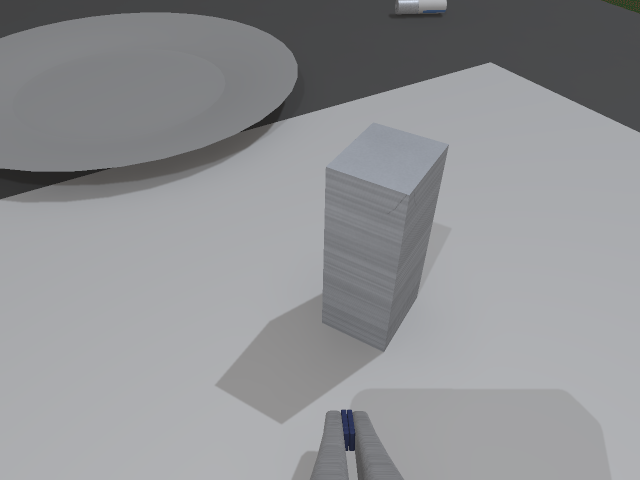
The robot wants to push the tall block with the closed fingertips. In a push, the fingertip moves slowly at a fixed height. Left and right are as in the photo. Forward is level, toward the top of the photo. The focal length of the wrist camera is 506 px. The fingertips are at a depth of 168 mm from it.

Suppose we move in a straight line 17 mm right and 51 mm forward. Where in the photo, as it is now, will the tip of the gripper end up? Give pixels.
(382, 301)

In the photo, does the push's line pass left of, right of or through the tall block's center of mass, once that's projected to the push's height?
Right of it

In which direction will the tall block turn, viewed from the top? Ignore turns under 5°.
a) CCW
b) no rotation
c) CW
a
